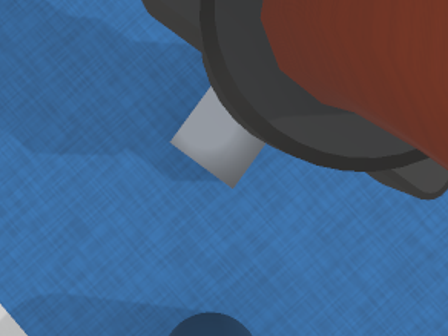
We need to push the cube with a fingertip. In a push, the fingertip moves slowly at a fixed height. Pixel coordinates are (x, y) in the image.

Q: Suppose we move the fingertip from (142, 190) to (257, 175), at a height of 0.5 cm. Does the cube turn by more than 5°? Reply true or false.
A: true
